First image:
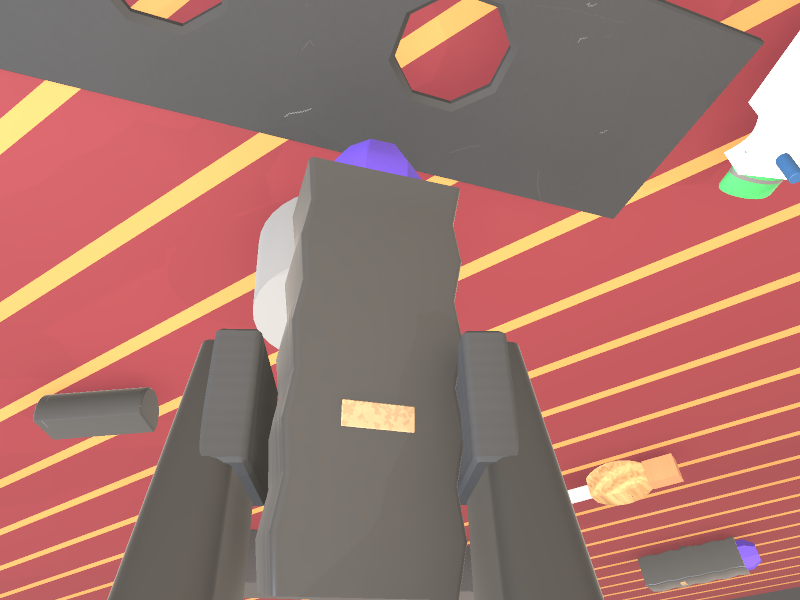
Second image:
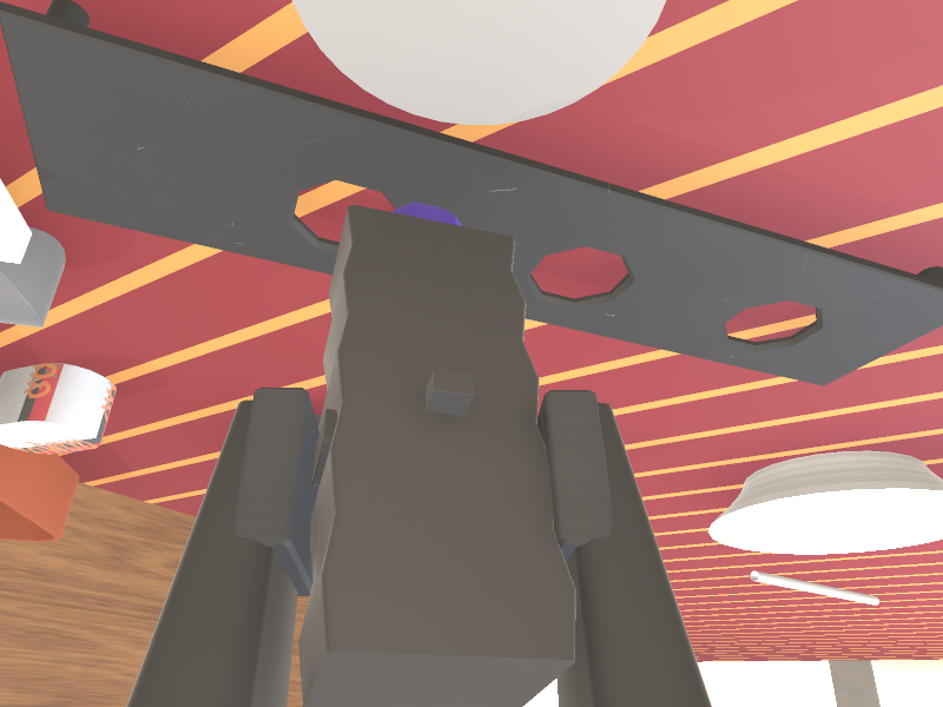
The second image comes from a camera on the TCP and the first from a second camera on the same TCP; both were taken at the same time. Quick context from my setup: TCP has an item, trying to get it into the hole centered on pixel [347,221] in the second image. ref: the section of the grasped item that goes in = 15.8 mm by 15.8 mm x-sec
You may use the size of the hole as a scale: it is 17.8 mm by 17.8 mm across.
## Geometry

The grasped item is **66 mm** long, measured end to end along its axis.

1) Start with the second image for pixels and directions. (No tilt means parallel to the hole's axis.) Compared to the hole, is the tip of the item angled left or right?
Left.

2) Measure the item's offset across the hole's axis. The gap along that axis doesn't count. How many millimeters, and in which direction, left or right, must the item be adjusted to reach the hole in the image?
11.5 mm, left

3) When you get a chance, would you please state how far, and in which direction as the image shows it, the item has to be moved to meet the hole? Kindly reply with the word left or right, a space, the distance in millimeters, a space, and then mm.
left 11.5 mm

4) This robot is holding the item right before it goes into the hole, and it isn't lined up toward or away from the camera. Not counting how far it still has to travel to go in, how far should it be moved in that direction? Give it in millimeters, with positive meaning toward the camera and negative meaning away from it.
-14.3 mm

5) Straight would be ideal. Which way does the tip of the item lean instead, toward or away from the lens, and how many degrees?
Away from the lens, 14°

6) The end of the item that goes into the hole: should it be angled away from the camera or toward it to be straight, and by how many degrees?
Toward the camera, 14°
